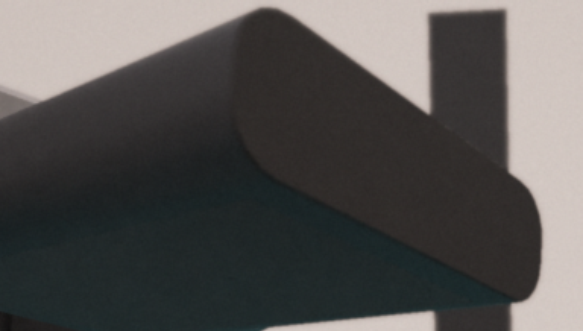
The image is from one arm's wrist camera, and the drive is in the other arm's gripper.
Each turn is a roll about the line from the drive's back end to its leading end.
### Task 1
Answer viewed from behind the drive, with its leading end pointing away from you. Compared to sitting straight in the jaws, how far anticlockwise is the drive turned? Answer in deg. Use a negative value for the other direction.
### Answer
5.3

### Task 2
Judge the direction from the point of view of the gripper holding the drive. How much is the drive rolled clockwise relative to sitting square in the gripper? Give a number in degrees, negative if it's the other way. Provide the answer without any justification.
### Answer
-5.3

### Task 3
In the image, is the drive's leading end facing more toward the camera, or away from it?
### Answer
toward

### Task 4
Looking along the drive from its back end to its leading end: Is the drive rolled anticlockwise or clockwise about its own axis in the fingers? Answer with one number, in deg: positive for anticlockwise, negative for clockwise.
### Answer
5.3

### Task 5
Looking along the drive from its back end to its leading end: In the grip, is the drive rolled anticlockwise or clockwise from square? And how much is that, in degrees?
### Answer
5.3 degrees anticlockwise
